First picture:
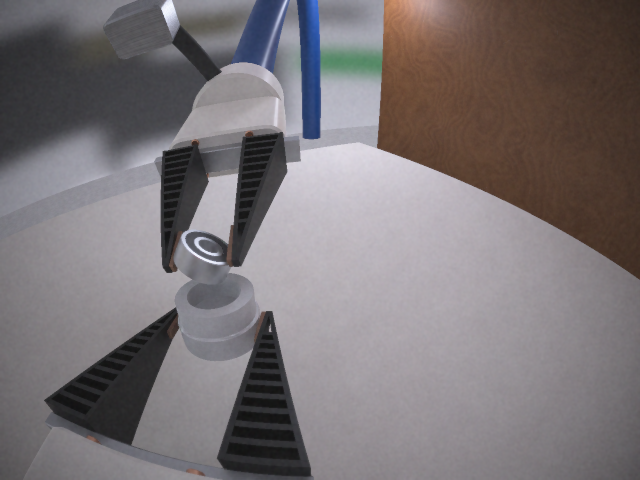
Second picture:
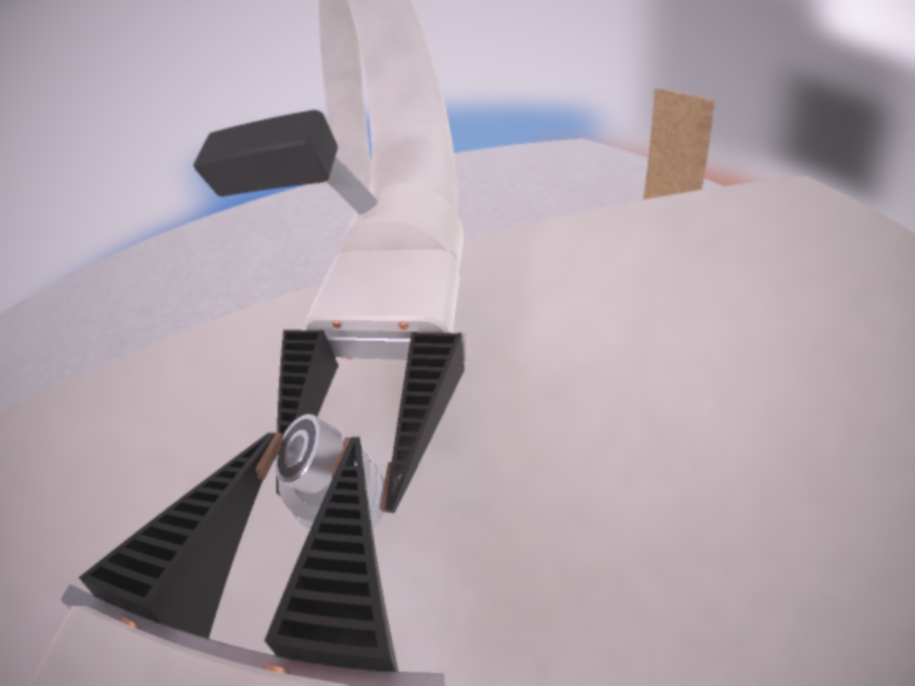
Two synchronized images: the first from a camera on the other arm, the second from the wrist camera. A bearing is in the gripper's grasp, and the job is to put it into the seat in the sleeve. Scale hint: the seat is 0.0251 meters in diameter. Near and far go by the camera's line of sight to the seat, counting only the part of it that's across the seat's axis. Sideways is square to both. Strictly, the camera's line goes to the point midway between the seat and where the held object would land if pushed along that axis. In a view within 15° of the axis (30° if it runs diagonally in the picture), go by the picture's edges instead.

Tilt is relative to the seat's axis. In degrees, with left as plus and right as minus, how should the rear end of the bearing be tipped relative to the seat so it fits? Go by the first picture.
+29.6°

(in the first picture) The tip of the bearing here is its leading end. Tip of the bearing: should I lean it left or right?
Right.

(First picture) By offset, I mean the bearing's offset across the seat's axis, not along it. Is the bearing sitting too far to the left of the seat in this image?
Yes

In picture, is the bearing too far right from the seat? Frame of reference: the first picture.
No
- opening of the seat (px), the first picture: (213, 292)
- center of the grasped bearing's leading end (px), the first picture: (200, 265)
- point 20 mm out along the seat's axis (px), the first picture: (205, 252)
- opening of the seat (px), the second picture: (322, 475)
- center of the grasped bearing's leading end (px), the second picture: (318, 459)
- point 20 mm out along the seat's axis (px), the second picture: (303, 450)
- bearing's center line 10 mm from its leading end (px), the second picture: (295, 447)
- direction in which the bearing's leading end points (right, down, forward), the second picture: [0.57, 0.53, 0.63]
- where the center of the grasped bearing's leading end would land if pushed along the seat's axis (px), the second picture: (331, 476)
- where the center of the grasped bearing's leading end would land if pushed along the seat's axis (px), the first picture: (206, 292)

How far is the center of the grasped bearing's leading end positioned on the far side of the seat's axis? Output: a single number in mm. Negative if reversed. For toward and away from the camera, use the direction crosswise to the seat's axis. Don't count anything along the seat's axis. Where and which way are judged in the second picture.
-3

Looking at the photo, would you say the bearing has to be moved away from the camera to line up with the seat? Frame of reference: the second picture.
Yes
